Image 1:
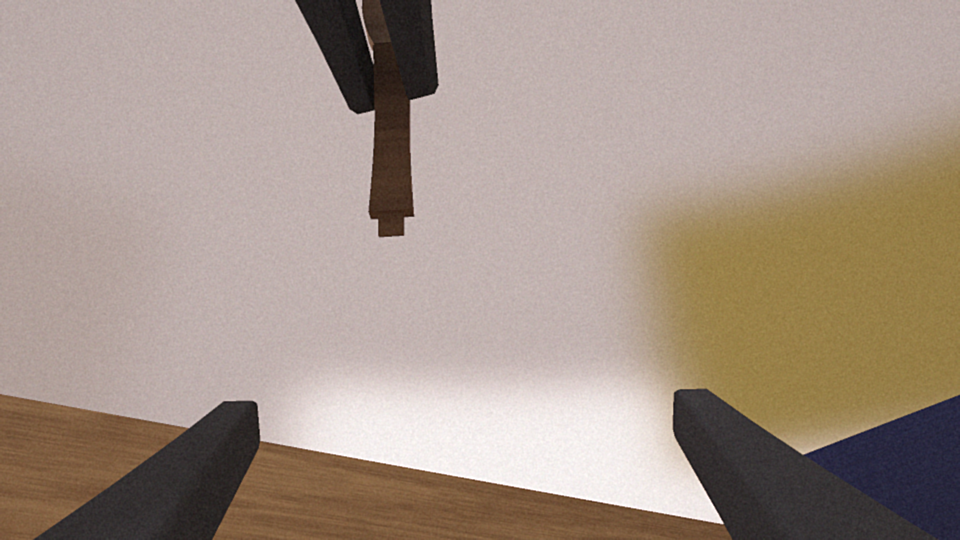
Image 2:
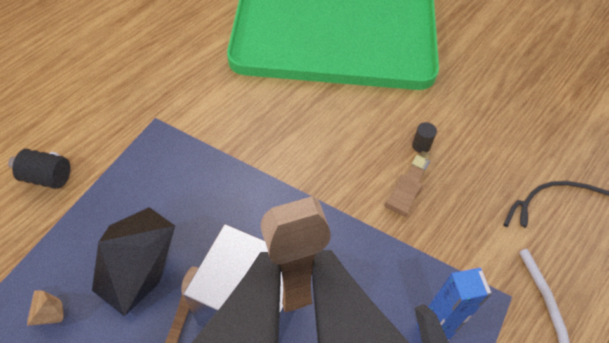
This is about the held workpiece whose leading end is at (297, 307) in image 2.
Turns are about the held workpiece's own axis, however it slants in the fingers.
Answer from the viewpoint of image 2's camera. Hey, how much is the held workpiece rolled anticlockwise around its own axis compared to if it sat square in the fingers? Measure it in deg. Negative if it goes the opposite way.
16.2
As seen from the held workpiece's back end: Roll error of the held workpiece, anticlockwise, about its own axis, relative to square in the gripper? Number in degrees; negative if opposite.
16.2
